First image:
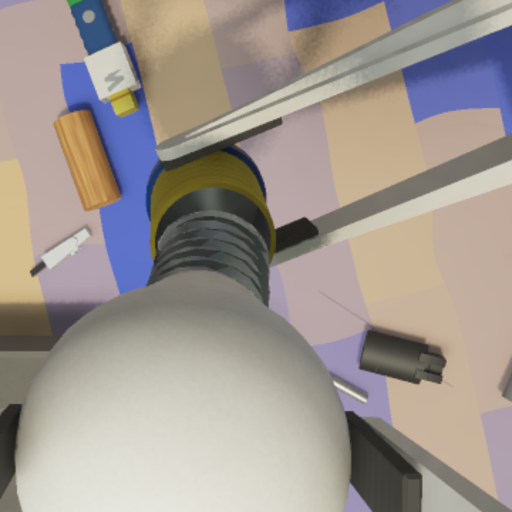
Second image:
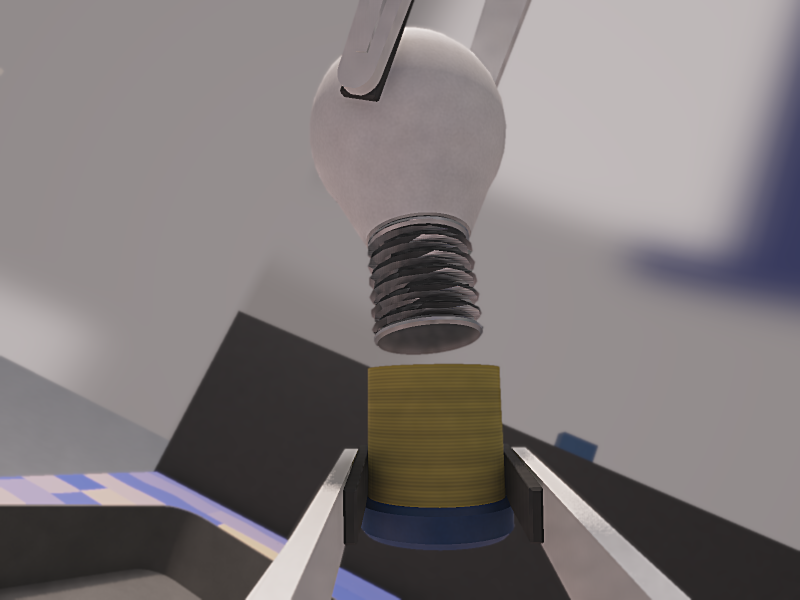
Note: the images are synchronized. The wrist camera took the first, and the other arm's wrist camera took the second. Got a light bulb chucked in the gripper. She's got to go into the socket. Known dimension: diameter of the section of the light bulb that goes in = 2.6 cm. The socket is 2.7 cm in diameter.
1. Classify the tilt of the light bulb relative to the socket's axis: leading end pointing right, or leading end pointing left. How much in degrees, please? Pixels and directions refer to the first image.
9° right
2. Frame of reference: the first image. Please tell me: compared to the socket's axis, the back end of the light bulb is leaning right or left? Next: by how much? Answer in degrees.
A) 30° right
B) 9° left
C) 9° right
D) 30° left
B
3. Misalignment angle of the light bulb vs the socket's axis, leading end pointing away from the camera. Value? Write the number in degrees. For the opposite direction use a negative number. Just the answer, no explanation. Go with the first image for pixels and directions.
-6
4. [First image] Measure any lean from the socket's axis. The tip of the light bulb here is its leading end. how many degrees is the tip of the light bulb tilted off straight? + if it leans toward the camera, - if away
+6°
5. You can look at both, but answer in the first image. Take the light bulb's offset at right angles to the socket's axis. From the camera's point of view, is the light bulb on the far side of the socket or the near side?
The far side
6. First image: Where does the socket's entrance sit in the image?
(212, 242)
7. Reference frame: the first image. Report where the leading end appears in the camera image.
(213, 257)
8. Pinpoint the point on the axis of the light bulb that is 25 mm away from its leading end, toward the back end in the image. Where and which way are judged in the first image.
(202, 324)
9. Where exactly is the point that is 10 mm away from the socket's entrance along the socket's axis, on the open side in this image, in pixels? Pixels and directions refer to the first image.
(215, 260)
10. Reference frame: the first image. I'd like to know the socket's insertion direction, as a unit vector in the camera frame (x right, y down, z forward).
[-0.01, -0.35, 0.93]
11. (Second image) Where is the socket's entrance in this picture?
(433, 368)
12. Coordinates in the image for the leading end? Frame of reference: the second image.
(428, 340)
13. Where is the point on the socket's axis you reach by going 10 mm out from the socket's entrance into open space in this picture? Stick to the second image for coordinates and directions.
(432, 324)
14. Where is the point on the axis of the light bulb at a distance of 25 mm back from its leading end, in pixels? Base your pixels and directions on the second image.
(418, 243)
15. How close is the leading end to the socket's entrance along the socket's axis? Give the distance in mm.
6.3 mm
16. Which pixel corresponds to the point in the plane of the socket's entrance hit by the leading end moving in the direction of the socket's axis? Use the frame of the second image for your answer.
(429, 368)
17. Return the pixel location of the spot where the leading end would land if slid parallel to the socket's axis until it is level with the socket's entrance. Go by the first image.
(211, 246)
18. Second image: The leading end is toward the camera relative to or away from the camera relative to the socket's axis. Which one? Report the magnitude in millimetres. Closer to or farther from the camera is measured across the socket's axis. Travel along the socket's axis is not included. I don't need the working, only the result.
0.6 mm away
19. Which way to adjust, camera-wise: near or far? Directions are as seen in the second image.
Near.
